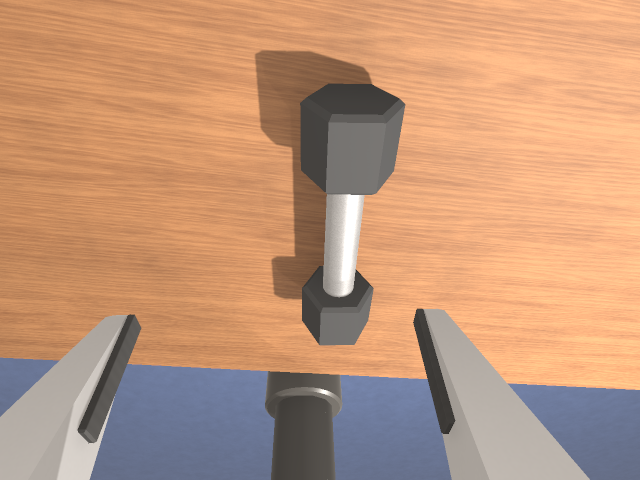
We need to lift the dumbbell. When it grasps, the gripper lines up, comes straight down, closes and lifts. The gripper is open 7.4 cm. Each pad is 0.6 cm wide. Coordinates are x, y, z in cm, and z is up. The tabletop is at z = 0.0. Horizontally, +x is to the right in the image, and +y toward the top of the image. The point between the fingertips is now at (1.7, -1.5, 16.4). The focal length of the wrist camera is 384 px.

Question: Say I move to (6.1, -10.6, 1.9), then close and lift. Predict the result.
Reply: It's held firmly, and lifts cleanly.

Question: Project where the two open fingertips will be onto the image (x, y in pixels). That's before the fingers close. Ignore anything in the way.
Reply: (309, 232) and (413, 230)

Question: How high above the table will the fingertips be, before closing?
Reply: 1.9 cm
